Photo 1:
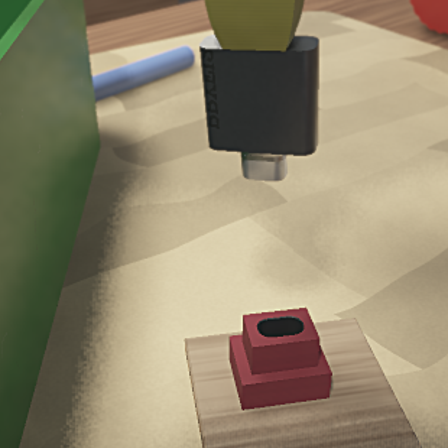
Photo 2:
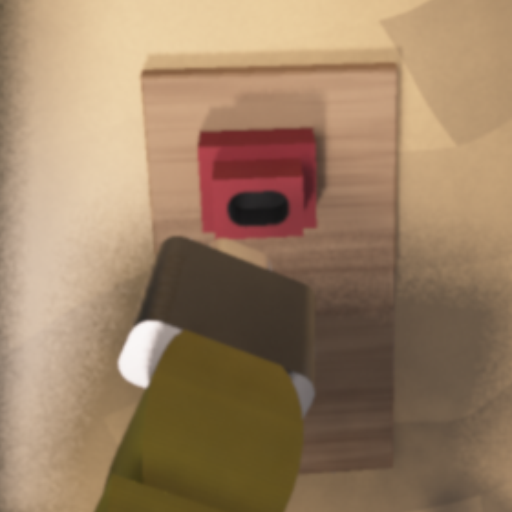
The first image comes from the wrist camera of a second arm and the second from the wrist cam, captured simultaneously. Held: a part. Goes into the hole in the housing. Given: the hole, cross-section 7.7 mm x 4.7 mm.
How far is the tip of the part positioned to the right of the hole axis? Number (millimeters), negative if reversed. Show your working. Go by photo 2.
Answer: Leading end at [237, 260], hole at [258, 208]
Gap along the axis ≈ 25.5 mm
Pushed straight in, it lands at [240, 163]
Its miss has a component of 18.5 px to the left
Scale that way ≈ 7.98 px/mm
Offset = 18.5 / 7.98 = 2.3 mm
Answer: -2.3
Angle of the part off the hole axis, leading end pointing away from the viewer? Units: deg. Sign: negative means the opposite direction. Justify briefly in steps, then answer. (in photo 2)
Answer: Leading end at [237, 260]
30 mm back along its center line: [205, 454]
If it were straight, that would be at [231, 452]
The difference has a component of 2.1 px away from the viewer
At about 11.02 px/mm, that's 2.1 / 11.02 = 0.2 mm
Its back end leans asin(0.2 / 30) = 0° that way
Answer: 0
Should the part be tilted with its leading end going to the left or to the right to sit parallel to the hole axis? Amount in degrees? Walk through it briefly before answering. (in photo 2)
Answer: Leading end at [237, 260]
30 mm back along its center line: [205, 454]
If it were straight, that would be at [231, 452]
The difference has a component of 26.9 px to the left
At about 13.51 px/mm, that's 26.9 / 13.51 = 2.0 mm
Its back end leans asin(2.0 / 30) = 4° that way, so its leading end points to the right
Answer: 4 degrees left
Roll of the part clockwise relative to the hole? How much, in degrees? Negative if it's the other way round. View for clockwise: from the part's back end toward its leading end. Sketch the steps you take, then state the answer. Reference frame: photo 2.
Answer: Across its leading end, its midline runs from [205, 248] to [269, 273]
Matched to the hole, that would run from [202, 261] to [272, 260]
So it's rolled about 25° clockwise
Answer: +25
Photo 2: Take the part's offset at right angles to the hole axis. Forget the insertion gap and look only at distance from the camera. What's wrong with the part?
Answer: Too close to the camera.
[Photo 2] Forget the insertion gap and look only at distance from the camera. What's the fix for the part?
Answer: Move it away from the camera.
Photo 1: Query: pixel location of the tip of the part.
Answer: [264, 174]
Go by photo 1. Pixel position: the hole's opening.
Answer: [280, 326]
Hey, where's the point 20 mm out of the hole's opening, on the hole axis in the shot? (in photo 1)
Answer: [285, 225]
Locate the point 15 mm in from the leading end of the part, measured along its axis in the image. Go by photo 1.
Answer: [260, 80]
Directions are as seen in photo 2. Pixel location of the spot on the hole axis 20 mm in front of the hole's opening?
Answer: [259, 287]
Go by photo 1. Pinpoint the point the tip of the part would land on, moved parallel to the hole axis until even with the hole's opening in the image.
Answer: [260, 304]
